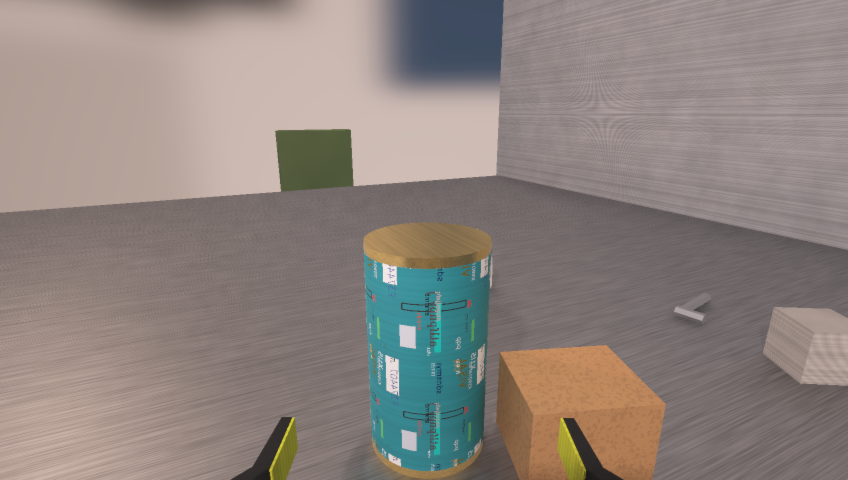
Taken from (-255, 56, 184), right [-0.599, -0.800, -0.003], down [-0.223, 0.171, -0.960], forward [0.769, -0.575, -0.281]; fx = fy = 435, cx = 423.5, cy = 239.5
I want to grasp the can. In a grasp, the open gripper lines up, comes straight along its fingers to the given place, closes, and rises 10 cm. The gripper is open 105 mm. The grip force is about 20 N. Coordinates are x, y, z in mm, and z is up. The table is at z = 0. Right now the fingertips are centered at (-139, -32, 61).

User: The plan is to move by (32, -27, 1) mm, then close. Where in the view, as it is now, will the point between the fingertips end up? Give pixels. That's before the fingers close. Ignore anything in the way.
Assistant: (431, 371)

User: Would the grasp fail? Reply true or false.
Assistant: true

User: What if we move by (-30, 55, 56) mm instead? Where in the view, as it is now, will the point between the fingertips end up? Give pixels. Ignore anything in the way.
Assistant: (321, 405)

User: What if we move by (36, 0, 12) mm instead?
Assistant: (379, 367)

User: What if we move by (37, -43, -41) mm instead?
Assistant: (448, 424)

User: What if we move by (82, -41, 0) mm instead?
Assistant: (398, 326)
